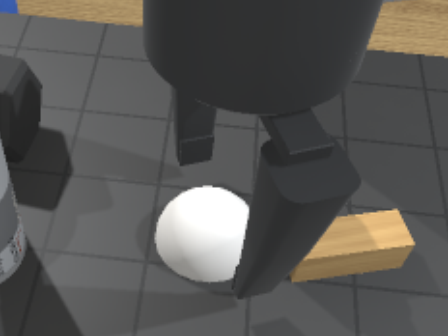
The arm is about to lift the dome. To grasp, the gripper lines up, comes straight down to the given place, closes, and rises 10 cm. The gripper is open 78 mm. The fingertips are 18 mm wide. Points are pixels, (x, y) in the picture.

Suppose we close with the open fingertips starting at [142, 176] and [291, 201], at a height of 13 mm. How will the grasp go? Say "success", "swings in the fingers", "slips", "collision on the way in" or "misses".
slips
